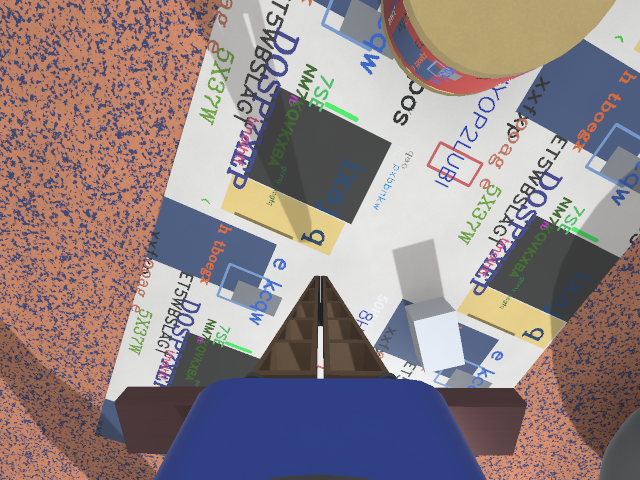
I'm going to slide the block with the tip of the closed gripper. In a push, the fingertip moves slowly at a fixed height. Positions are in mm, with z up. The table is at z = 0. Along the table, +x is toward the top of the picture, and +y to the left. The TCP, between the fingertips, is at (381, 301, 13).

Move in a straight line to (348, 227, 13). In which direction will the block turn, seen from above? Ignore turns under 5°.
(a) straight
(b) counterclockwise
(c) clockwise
c

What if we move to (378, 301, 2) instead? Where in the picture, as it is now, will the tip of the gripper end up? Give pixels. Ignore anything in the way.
(320, 282)

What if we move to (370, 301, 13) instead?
(320, 303)

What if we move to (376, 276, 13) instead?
(362, 293)
